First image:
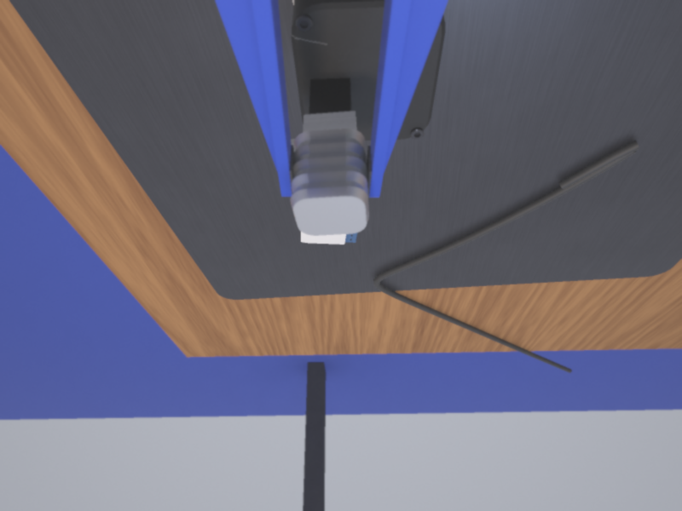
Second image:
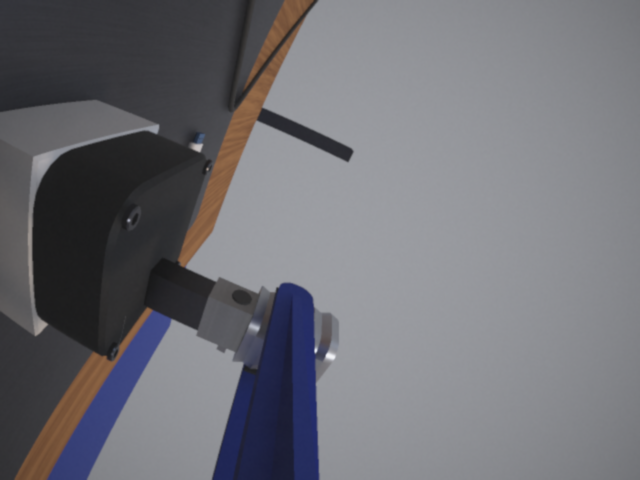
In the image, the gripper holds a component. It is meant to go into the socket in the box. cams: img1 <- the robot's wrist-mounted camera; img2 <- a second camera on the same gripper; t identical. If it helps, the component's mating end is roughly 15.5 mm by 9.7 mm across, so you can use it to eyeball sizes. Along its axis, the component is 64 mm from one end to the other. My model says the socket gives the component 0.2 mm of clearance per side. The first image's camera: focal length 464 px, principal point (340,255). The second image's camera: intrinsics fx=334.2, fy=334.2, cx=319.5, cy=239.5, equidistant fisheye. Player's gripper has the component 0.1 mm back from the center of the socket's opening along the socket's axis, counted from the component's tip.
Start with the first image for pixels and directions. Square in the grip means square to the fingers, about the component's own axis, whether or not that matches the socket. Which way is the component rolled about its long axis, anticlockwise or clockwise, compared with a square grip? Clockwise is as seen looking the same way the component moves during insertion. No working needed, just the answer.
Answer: Anticlockwise

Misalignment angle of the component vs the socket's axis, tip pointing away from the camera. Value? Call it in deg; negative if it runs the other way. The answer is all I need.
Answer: 0

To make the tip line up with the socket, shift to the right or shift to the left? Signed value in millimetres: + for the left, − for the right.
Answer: 0.1
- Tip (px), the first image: (331,89)
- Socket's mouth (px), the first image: (331,89)
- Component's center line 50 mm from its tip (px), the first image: (330,183)
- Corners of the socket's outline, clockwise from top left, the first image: (310,79), (350,77), (350,98), (312,99)
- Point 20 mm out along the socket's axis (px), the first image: (330,123)
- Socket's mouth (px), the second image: (152,281)
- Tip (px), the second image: (153,281)
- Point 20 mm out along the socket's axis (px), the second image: (204,305)
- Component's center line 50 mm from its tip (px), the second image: (286,339)
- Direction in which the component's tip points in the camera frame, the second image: [-0.90, -0.40, -0.16]
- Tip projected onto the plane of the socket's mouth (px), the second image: (152,281)
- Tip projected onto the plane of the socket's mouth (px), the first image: (331,88)
